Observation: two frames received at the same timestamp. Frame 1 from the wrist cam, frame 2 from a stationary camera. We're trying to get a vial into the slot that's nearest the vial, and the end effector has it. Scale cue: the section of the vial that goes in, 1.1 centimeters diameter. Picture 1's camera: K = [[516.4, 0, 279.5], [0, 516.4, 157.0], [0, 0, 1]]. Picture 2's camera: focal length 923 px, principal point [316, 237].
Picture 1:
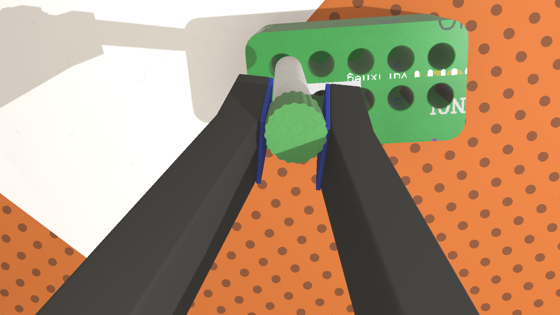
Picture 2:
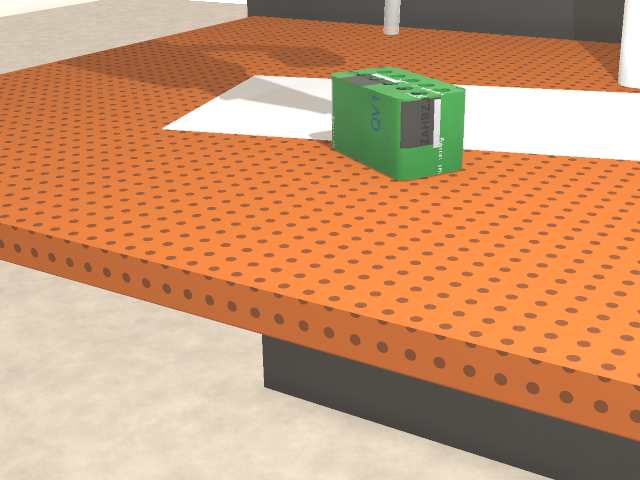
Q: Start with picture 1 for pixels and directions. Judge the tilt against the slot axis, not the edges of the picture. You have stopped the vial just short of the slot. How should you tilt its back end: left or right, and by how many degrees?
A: Left, 3°
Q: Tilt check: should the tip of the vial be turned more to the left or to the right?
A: right
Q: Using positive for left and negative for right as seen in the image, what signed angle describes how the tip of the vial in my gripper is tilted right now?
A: 3°
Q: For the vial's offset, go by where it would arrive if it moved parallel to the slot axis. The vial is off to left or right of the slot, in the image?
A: Right
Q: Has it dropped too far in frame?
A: No
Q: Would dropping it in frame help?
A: Yes
